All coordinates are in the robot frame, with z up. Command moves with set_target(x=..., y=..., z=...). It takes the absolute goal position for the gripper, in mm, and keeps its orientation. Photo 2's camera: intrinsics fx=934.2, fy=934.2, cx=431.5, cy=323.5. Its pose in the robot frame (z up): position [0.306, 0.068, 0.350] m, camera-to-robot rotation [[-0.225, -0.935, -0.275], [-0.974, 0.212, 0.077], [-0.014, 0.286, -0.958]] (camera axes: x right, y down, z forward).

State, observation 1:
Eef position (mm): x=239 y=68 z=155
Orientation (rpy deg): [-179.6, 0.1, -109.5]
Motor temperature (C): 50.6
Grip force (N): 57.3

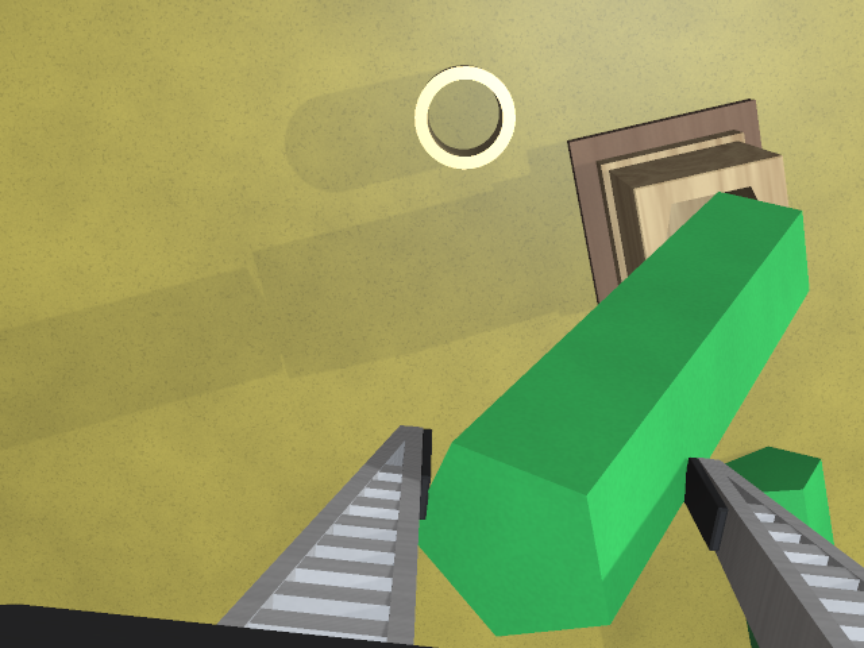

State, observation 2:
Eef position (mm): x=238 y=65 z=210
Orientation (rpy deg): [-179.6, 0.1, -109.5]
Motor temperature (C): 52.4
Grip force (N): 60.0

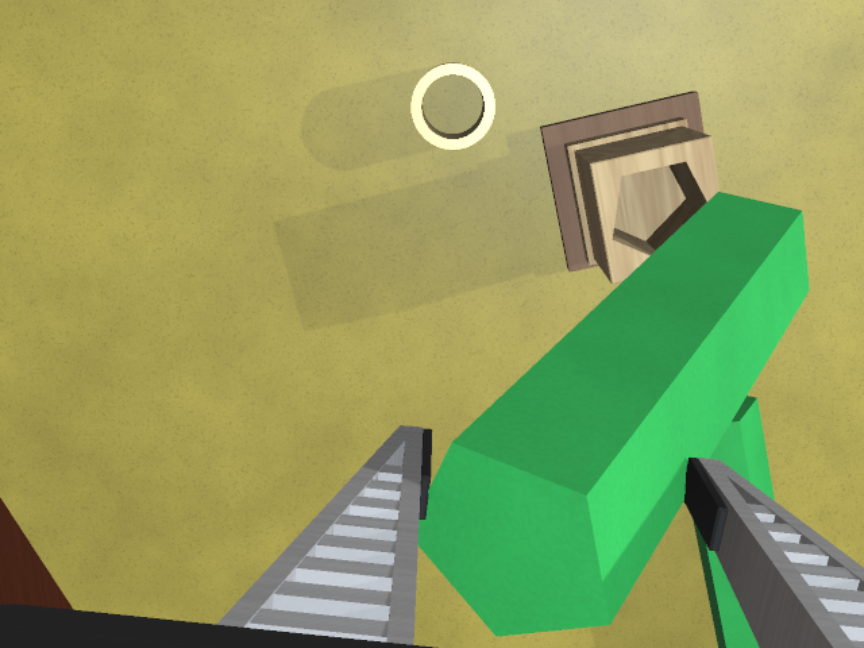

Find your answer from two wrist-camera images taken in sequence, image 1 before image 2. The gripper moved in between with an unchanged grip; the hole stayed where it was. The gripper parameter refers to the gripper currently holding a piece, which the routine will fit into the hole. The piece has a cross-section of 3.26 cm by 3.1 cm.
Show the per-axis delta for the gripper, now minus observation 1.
x=-1 y=-3 z=55
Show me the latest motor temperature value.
52.4 C
